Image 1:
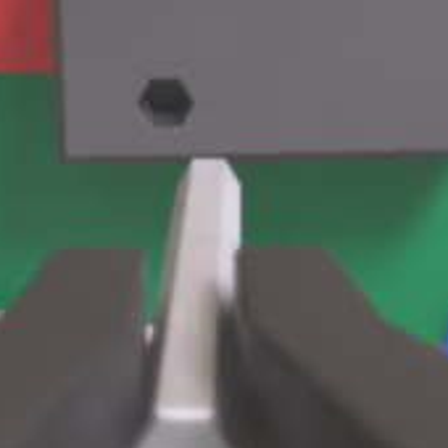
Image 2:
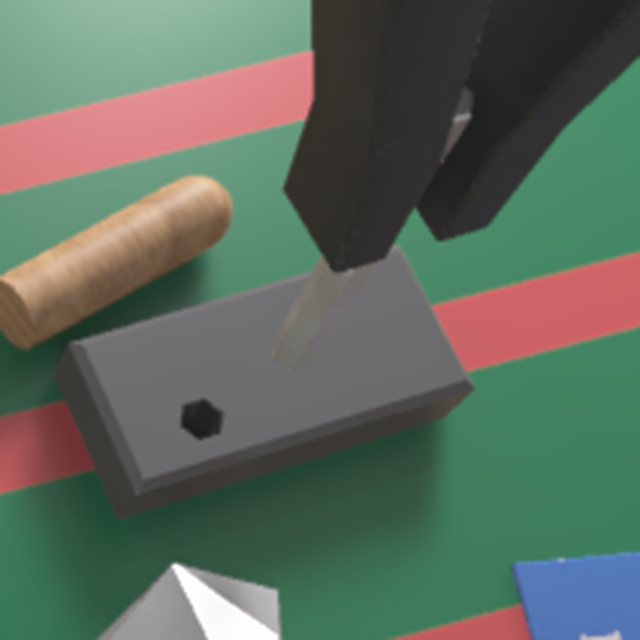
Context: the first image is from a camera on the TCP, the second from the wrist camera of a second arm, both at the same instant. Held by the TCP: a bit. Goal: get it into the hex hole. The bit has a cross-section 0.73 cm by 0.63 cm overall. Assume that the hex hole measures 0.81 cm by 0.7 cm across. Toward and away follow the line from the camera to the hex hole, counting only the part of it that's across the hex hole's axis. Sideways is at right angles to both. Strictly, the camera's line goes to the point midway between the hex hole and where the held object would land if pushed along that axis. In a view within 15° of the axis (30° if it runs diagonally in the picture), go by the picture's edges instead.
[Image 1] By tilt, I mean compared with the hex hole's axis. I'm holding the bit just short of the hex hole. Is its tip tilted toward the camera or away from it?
Away from the camera.

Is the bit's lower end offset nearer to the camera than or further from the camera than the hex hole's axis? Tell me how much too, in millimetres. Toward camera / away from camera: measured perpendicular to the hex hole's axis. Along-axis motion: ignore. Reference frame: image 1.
2.8 mm further

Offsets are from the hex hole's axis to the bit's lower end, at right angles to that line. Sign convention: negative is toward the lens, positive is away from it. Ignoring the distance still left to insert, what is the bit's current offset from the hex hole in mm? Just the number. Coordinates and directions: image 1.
2.8

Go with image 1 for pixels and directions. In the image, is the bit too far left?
No

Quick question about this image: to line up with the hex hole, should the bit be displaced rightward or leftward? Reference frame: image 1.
It should be displaced leftward.

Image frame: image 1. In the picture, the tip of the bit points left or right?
right
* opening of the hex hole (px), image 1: (164, 104)
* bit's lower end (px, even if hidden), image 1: (208, 183)
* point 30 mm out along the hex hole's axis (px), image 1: (163, 171)
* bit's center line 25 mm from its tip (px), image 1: (202, 255)
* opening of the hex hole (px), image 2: (201, 419)
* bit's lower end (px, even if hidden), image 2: (292, 353)
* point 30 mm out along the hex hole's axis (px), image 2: (262, 338)
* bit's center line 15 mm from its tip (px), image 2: (321, 304)
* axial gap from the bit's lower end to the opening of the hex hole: 26.7 mm
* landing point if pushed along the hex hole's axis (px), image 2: (235, 424)
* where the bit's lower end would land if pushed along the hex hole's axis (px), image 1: (202, 122)
